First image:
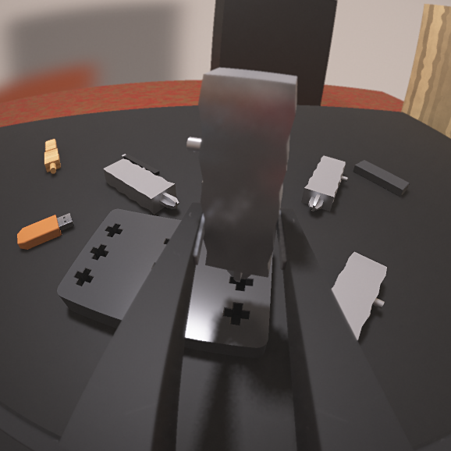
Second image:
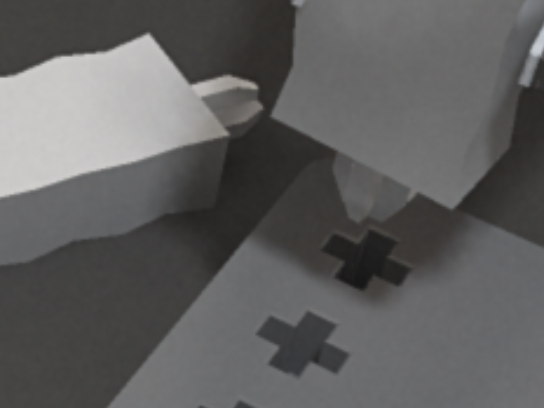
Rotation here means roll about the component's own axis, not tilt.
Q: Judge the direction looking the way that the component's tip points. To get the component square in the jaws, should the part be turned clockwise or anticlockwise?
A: Anticlockwise

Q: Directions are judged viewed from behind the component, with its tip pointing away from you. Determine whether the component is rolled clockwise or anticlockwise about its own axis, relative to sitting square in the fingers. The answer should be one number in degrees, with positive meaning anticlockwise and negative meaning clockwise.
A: -10

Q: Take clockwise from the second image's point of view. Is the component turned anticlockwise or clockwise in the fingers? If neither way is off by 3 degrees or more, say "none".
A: Clockwise

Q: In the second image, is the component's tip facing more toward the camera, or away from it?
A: Away
